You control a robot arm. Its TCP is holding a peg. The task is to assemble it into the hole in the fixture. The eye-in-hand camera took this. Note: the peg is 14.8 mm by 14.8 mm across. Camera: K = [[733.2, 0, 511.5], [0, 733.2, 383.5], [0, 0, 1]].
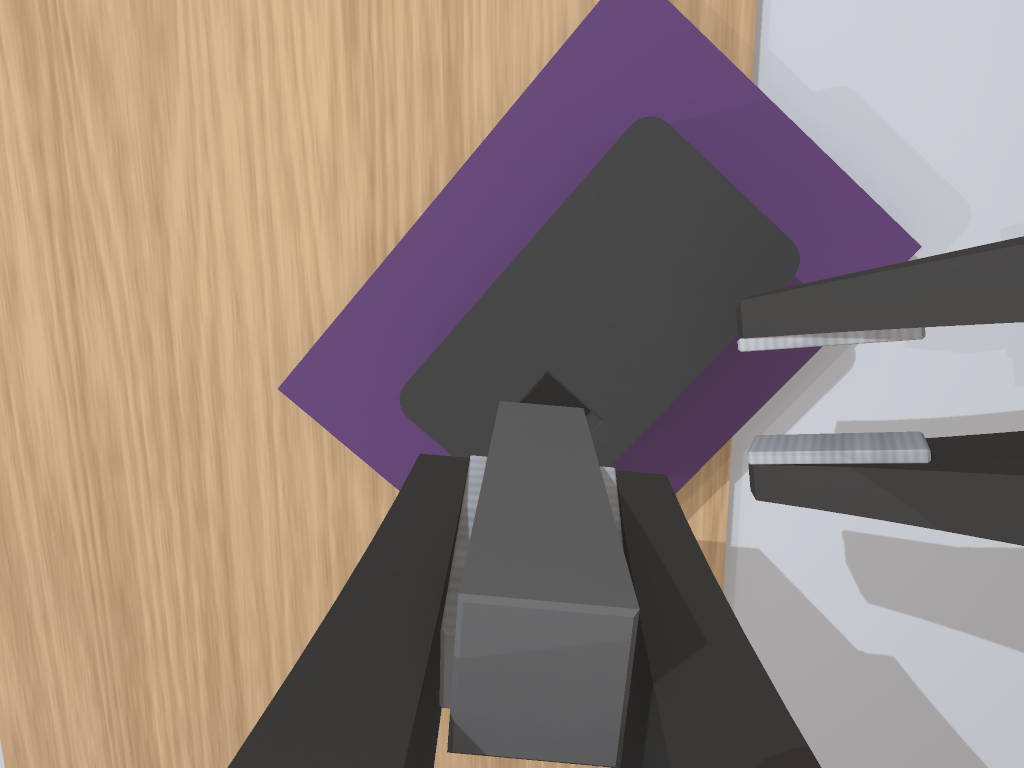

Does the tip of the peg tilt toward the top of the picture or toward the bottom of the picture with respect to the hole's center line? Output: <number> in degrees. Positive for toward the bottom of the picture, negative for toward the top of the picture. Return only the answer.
0

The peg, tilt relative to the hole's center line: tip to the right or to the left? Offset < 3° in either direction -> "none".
none

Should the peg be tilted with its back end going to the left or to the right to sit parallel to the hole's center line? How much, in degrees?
Left, 1°

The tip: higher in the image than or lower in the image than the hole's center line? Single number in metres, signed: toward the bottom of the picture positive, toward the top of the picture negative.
-0.004

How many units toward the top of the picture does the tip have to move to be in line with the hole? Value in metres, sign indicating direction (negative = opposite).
-0.004

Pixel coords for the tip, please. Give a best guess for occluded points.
(537, 444)

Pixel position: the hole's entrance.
(550, 423)

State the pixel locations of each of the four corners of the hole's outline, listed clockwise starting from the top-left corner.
(548, 373), (601, 420), (553, 471), (500, 425)

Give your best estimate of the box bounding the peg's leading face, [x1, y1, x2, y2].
[496, 403, 580, 484]

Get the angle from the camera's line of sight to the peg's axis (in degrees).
16°

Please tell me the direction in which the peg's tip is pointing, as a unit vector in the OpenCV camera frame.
[0.03, -0.20, 0.98]

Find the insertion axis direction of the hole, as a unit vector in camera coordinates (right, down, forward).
[0.04, -0.20, 0.98]

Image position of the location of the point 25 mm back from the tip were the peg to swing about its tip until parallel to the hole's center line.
(536, 492)

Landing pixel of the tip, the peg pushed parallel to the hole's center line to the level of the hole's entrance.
(539, 405)
